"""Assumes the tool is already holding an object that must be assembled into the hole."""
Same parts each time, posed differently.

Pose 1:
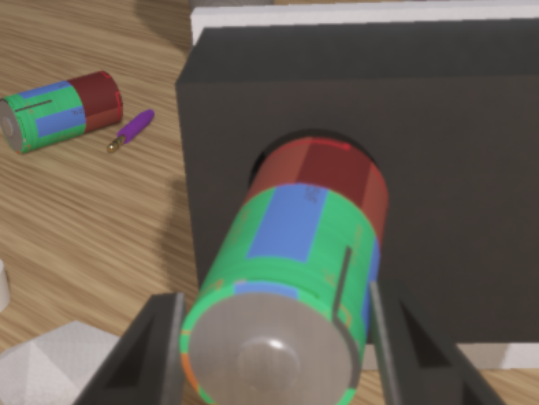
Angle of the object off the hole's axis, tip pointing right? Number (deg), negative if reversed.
7

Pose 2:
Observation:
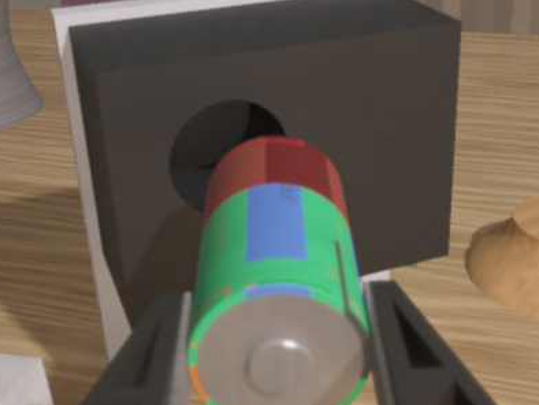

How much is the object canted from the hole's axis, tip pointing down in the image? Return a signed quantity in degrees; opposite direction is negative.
-1

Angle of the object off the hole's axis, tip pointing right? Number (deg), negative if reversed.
19

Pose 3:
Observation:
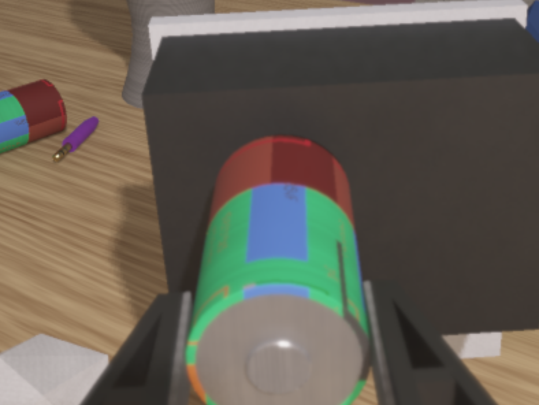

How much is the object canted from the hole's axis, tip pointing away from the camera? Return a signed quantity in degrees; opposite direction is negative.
0

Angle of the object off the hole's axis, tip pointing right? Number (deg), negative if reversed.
2

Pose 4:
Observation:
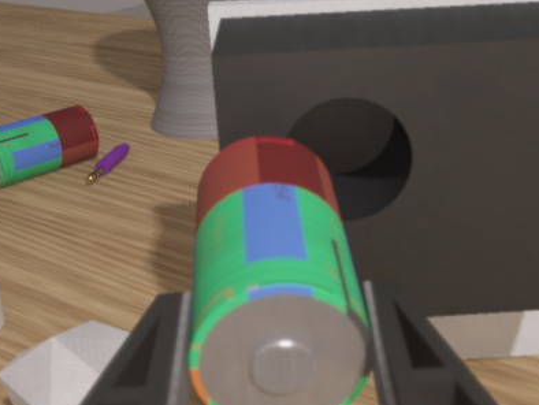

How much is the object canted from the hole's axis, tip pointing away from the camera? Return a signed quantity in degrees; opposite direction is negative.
-5

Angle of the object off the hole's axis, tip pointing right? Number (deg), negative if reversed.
-2

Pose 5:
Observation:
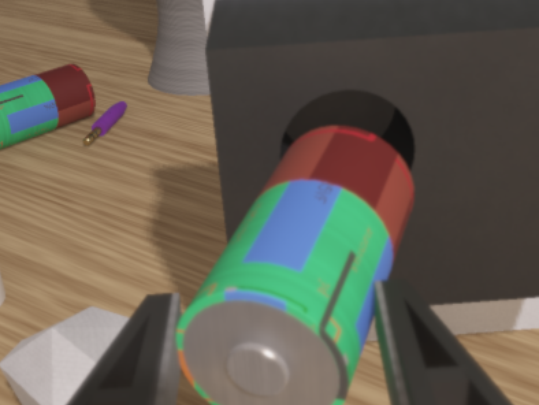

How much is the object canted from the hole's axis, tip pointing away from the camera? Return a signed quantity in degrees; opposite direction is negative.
-1

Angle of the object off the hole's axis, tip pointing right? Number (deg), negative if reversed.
20

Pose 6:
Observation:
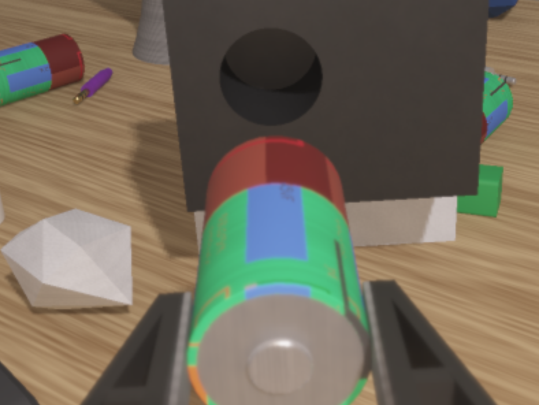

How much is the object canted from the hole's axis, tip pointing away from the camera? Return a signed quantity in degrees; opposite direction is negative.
0

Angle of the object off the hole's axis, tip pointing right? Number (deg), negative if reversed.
0

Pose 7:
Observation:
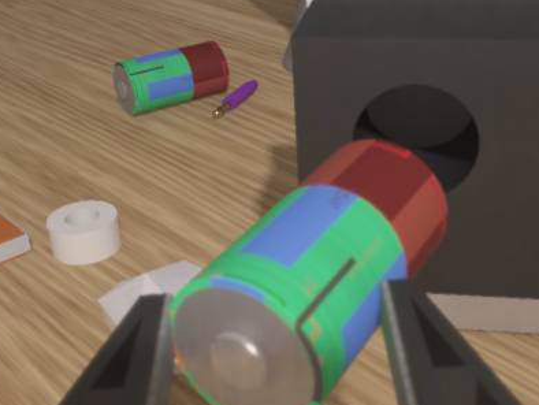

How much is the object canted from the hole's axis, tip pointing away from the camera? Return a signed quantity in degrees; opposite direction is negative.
-2

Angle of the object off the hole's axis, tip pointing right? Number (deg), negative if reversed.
19
